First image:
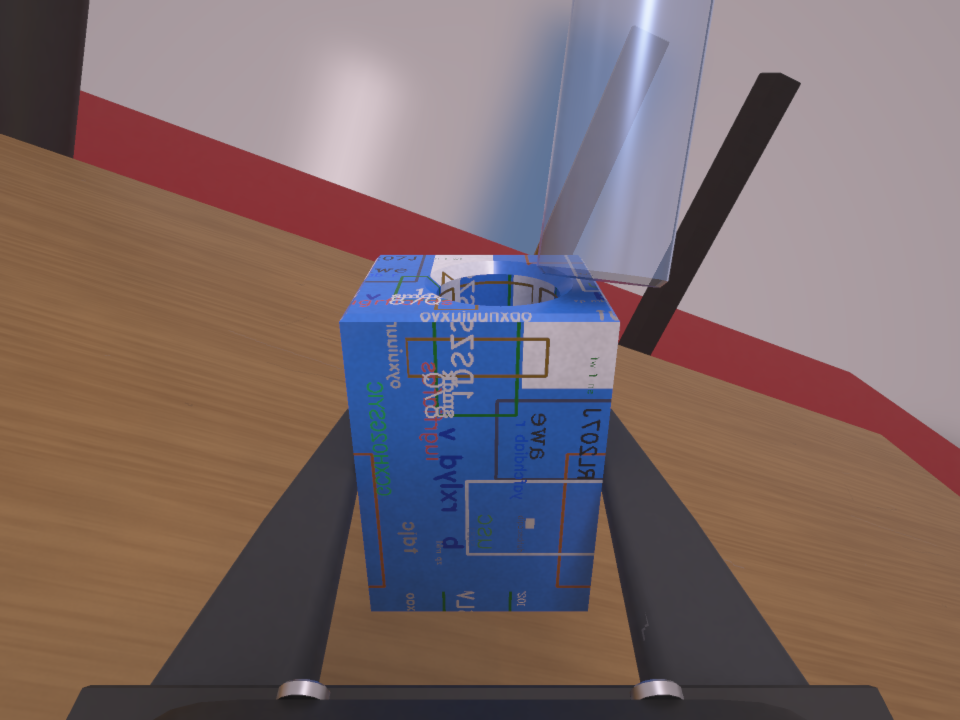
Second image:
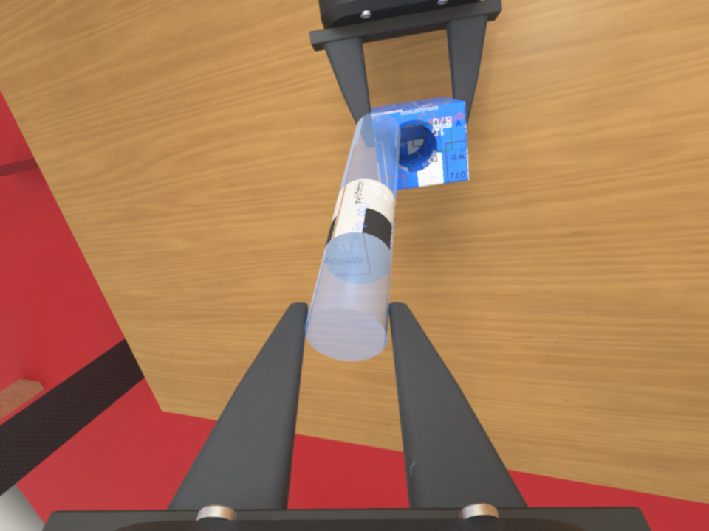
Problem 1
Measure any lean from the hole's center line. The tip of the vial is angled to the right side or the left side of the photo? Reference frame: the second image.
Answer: It is angled to the right side.
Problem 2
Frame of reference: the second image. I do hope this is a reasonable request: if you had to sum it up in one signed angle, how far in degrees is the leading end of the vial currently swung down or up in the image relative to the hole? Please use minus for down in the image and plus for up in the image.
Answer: +18°
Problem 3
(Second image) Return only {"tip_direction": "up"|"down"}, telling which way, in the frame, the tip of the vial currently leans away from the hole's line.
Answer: {"tip_direction": "up"}
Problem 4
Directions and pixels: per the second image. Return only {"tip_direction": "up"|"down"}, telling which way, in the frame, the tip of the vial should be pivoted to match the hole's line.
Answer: {"tip_direction": "down"}
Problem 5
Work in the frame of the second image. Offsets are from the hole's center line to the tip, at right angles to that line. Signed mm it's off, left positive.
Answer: 16 mm
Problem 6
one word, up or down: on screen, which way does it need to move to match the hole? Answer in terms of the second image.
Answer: down
